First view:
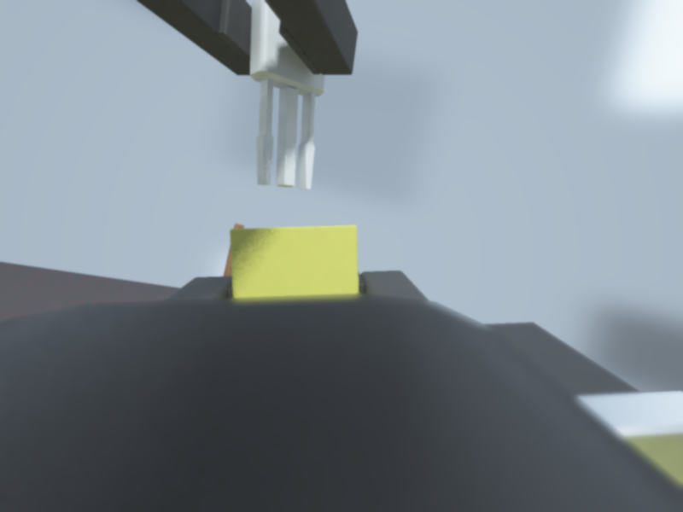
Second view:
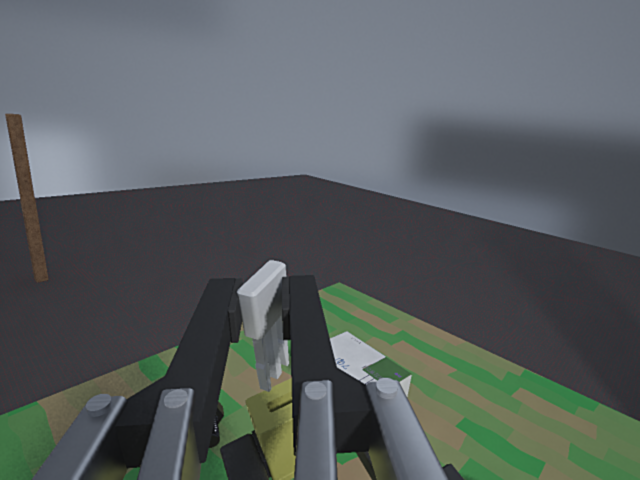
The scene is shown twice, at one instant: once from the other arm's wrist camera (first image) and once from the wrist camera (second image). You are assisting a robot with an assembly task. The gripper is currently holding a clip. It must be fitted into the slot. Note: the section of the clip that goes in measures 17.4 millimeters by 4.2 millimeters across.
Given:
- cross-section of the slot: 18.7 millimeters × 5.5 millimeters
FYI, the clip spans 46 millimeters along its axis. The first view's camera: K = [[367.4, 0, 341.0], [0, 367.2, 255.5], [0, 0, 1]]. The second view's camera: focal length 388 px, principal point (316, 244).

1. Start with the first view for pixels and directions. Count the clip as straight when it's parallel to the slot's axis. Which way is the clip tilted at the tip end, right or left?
Left

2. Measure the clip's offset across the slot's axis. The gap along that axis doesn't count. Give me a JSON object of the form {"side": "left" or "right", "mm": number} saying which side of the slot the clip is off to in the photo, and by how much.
{"side": "left", "mm": 2.7}

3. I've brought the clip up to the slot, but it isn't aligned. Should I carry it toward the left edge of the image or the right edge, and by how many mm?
The right edge, 2.7 mm

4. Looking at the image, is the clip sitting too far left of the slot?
Yes

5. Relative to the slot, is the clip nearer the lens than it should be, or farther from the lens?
Farther

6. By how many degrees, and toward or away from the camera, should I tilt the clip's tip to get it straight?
4 degrees, toward the camera.

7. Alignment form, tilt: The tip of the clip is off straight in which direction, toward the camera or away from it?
The tip is off straight by 4° away from the camera.
